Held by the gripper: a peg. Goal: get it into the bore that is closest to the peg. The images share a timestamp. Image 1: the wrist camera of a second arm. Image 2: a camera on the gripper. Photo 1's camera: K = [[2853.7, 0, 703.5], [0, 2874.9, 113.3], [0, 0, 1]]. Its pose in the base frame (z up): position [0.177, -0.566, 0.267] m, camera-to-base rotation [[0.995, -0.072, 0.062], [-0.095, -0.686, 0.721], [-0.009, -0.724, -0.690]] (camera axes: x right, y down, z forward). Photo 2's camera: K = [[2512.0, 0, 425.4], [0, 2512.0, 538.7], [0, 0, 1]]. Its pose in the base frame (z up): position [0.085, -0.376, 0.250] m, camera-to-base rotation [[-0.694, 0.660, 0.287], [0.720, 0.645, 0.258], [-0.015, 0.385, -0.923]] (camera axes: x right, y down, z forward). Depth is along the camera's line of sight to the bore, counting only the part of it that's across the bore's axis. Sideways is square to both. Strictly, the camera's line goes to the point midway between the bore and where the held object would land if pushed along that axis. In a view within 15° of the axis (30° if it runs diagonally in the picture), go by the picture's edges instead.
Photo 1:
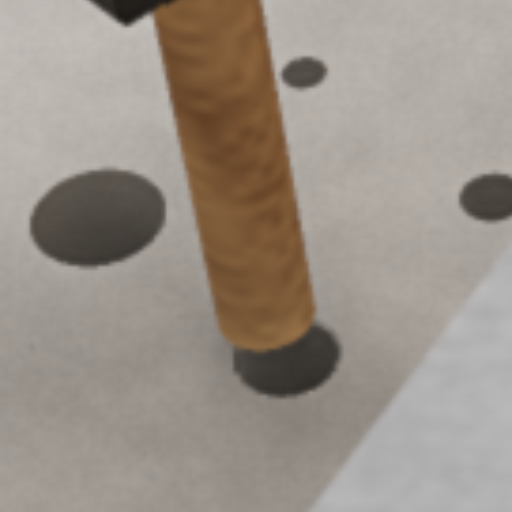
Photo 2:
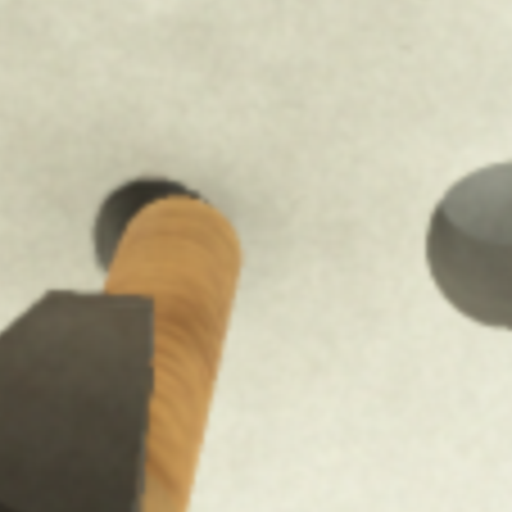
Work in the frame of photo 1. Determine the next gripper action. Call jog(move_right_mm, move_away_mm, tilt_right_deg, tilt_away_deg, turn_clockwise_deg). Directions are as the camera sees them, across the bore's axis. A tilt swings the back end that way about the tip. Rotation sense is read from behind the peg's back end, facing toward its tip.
jog(1.5, -2.4, 1, -1, 0)
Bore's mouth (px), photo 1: (287, 355)
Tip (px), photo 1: (266, 313)
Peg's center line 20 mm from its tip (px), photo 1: (241, 182)
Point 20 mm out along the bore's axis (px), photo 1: (266, 228)
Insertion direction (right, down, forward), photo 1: [0.01, 0.72, 0.69]
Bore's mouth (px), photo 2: (154, 239)
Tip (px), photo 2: (181, 256)
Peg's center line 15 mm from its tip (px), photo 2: (165, 306)
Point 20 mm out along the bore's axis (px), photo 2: (127, 306)
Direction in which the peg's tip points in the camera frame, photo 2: [-0.01, -0.38, 0.92]
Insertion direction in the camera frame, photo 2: [0.01, -0.39, 0.92]
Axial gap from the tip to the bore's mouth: 4.6 mm
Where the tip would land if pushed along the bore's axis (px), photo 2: (186, 242)
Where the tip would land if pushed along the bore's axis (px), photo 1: (271, 341)
